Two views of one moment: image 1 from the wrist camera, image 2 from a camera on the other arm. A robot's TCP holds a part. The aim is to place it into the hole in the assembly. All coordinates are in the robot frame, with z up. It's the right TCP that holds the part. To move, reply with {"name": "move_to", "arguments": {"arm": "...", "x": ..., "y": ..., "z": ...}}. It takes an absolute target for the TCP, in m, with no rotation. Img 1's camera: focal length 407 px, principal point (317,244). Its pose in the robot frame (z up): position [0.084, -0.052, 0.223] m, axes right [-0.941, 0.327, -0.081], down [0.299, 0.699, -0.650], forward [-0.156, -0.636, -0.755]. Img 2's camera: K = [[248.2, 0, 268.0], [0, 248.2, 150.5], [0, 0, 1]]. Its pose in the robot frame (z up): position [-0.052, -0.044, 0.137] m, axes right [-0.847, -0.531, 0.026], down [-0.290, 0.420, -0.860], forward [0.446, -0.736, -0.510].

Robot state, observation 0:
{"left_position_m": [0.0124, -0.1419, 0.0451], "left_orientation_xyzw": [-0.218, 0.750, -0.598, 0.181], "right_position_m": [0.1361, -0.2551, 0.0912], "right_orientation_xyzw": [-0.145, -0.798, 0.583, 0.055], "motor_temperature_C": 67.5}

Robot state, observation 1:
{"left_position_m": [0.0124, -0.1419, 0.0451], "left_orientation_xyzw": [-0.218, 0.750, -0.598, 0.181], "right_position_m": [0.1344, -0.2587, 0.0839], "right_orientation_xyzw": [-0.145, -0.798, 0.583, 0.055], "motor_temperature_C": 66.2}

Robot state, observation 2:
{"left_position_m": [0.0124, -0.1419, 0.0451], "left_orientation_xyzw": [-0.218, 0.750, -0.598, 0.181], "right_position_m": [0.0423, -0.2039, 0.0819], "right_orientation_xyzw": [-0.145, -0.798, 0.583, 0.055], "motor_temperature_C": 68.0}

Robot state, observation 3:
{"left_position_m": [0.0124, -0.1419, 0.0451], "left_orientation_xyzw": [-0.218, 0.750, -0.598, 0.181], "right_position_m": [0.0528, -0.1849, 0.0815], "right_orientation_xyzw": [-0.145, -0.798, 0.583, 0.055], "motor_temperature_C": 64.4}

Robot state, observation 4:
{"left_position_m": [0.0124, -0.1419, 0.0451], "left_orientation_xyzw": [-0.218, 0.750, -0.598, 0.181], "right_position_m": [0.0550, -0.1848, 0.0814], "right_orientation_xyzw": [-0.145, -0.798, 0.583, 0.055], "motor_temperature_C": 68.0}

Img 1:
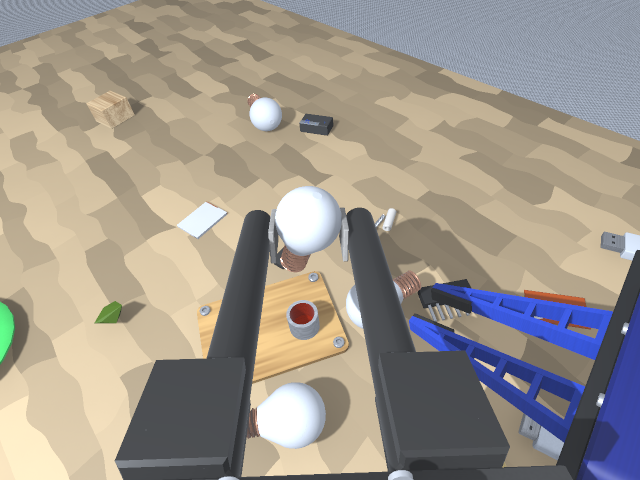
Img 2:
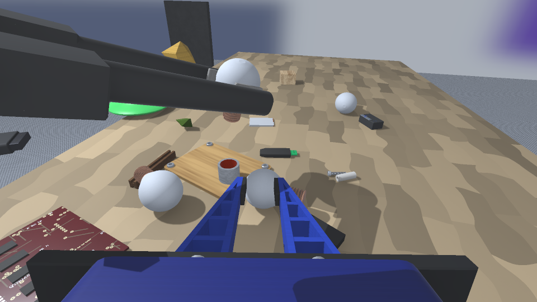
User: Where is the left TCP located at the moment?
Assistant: [0.0124, -0.1419, 0.0451]
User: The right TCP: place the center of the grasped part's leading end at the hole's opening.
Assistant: {"name": "move_to", "arguments": {"arm": "right", "x": 0.0567, "y": -0.1797, "z": 0.0398}}
